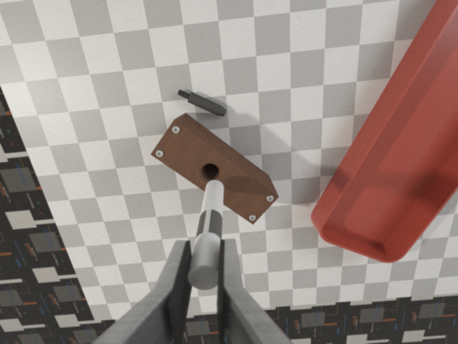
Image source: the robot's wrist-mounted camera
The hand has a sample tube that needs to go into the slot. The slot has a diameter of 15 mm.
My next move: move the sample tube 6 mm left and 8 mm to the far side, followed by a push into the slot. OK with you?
No. That move goes the wrong way. Shift the sample tube 6 mm left and 8 mm to the near side. Then guide it straight in.

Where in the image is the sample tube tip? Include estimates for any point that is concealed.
(214, 187)

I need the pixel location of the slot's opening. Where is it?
(210, 172)

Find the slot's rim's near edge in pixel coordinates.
(211, 164)

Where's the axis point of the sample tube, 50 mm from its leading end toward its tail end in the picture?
(210, 223)

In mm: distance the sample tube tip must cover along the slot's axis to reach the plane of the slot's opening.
11 mm

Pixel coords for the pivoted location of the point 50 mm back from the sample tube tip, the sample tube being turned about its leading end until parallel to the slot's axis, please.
(210, 221)

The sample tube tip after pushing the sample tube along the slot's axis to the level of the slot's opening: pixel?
(215, 182)

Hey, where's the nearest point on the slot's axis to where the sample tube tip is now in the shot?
(209, 177)
